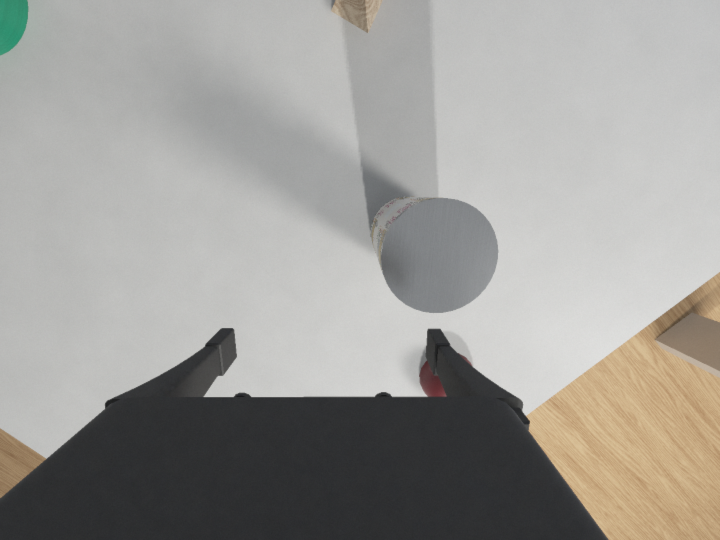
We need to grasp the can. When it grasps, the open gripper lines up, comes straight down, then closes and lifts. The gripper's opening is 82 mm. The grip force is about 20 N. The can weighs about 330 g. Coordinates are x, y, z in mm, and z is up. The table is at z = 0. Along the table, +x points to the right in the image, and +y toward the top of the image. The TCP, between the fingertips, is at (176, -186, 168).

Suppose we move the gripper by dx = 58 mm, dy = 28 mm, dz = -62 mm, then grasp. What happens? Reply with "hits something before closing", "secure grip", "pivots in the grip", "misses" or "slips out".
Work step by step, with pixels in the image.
Open fingertips: (366, 251) and (500, 251)
Their height above the table: 106 mm
Way in: clear.
The fingers overlap it by 16 mm from their tips.
Width at the pads: 65 mm
Once gripped, the pads press on it head-on.
Weight: about 330 g
Center of mass: (417, 241), 1 mm horizontally from the middle of where it's gripped
The pads can hold that.
Answer: secure grip
